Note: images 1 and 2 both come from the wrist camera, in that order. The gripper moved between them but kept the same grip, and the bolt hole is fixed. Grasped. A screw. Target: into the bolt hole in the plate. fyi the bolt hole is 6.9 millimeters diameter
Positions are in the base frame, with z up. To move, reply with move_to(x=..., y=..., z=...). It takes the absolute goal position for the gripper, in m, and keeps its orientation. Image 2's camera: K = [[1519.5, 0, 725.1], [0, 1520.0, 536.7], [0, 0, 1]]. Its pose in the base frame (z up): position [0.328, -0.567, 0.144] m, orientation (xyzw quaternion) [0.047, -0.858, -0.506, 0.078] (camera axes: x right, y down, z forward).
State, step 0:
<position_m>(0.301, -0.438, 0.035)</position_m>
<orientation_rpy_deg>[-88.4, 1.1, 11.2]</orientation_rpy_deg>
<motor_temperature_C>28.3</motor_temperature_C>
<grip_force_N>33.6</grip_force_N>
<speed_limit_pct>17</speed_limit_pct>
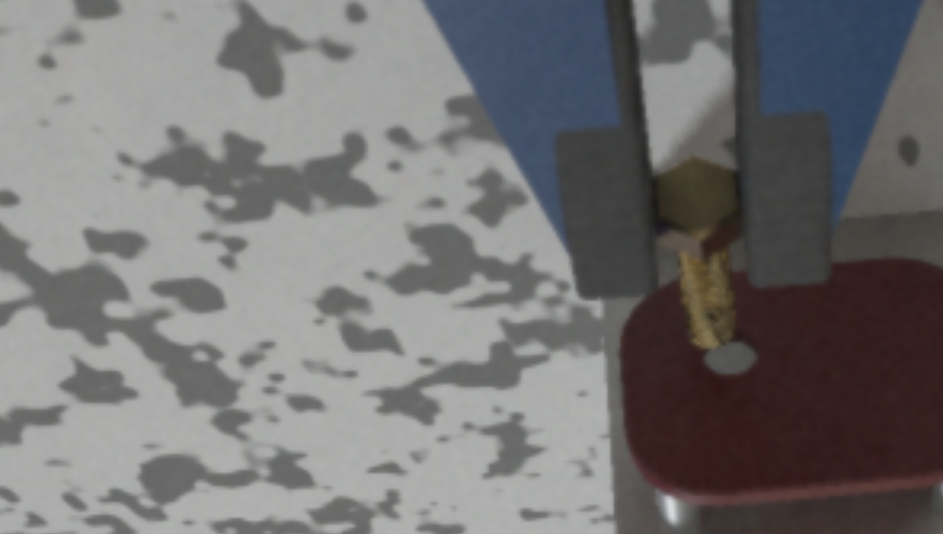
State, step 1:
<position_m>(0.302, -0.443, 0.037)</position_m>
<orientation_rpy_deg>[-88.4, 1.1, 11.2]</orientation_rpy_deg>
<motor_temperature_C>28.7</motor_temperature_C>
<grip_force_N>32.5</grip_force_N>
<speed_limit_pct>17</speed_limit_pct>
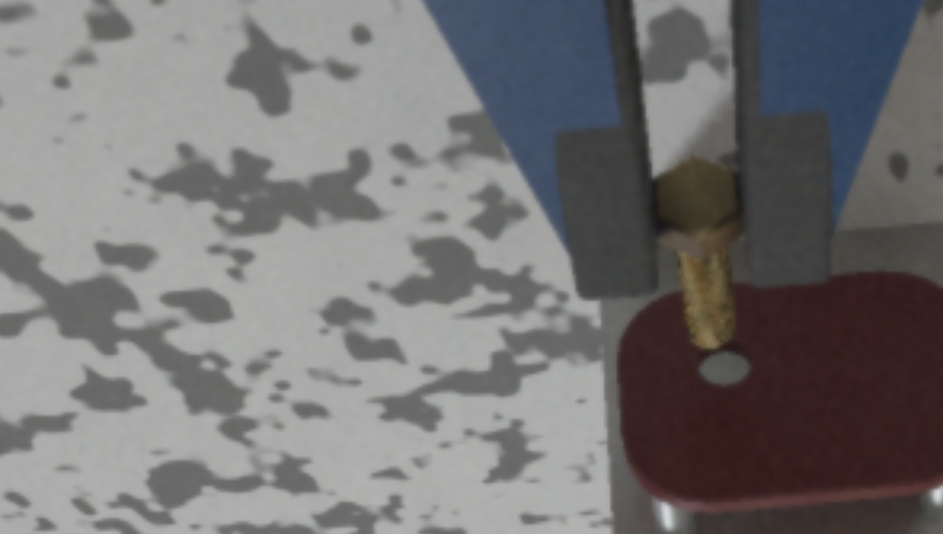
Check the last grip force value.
32.5 N

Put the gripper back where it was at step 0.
move_to(x=0.301, y=-0.438, z=0.035)
